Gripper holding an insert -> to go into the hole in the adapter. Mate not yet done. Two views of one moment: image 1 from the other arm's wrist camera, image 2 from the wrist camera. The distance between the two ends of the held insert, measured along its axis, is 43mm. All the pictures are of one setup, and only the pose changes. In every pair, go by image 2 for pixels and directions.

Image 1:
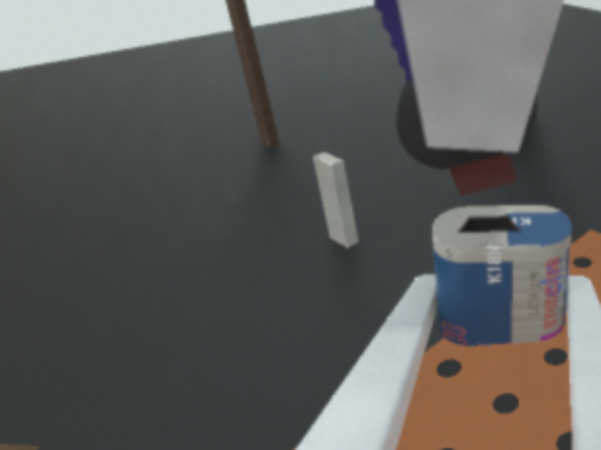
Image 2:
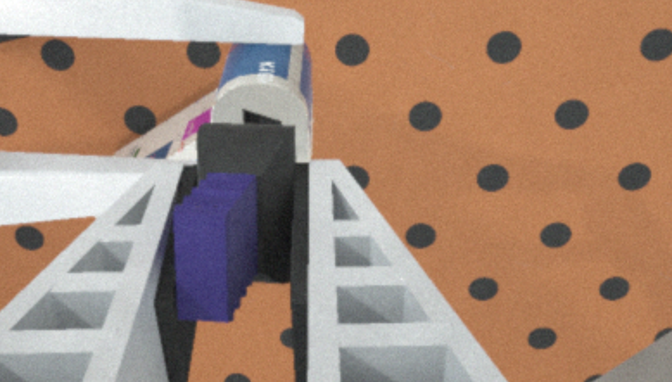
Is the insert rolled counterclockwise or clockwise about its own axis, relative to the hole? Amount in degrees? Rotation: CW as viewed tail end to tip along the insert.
0.0°
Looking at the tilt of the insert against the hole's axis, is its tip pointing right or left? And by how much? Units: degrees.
9.3° right
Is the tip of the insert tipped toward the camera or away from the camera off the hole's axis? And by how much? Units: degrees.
14.6° away
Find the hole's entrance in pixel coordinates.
(263, 142)
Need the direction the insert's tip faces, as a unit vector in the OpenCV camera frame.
[0.15, -0.24, 0.96]

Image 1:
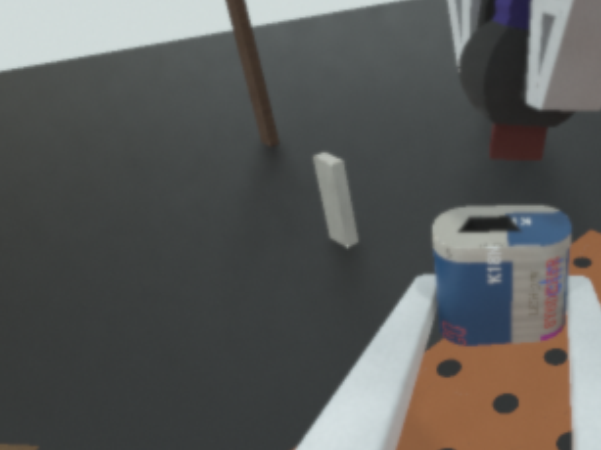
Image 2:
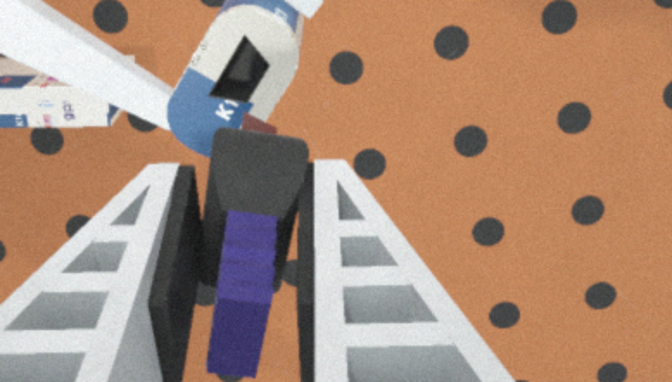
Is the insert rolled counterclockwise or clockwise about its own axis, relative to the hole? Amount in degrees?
21.2° counterclockwise
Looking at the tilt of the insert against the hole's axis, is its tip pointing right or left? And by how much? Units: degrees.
4.9° left
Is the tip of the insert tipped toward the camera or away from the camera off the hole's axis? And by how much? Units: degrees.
10.7° toward
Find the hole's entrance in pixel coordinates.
(242, 75)
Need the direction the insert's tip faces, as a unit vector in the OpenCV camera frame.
[0.00, -0.56, 0.83]
